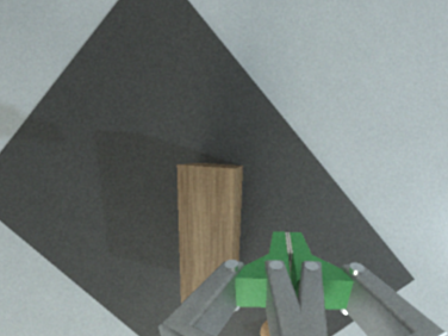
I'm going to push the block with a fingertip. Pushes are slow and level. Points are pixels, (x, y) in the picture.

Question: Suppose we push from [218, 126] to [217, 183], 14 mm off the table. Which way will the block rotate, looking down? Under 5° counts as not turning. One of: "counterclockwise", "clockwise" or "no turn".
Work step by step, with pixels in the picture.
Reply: In the picture, it goes mostly down.
The center of mass is at [213, 233]. Projected to the push's height, it's at [216, 228].
The push's line passes through the center of mass.
Pushing down, through the center of mass, slides it with almost no turn.
Answer: no turn
